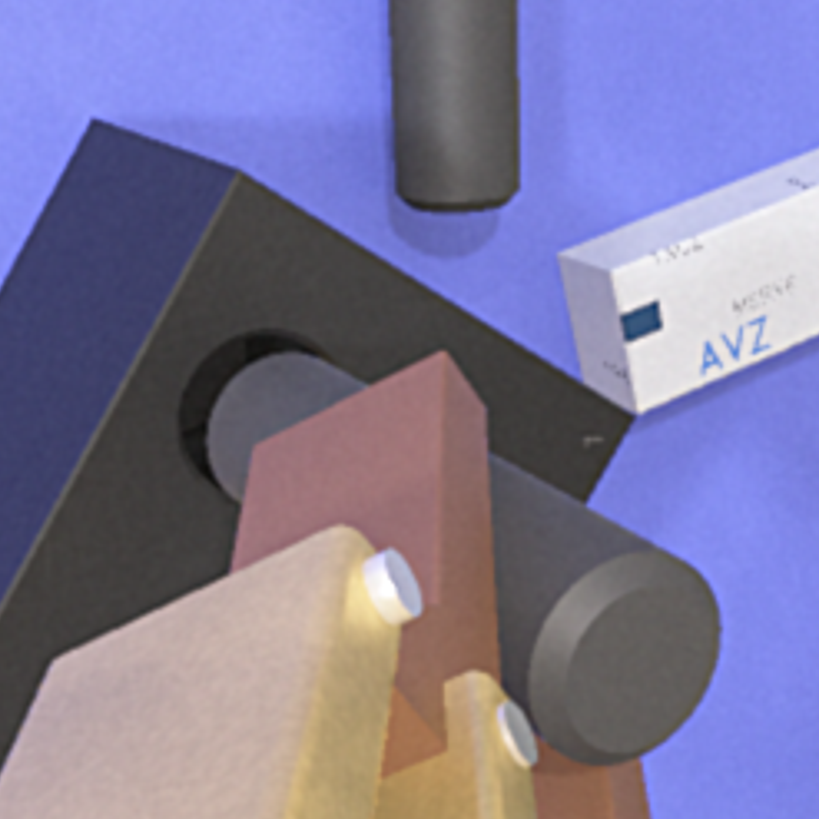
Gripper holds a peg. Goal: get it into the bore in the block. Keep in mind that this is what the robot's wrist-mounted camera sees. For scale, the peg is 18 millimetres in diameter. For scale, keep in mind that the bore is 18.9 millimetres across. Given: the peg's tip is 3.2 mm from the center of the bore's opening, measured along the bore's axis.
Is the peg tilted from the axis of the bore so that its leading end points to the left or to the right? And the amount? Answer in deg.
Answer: 1° left
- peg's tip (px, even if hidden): [277, 428]
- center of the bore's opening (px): [264, 418]
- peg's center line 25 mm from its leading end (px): [376, 494]
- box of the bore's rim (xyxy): [185, 336, 340, 499]
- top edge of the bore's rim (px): [262, 336]
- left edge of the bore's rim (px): [184, 429]
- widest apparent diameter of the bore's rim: 168 px
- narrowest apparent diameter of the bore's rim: 150 px
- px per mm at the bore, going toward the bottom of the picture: 8.6
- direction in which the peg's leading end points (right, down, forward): [-0.45, -0.31, 0.84]
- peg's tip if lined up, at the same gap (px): [275, 426]
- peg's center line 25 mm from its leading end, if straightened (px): [372, 492]
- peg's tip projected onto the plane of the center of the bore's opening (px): [266, 421]
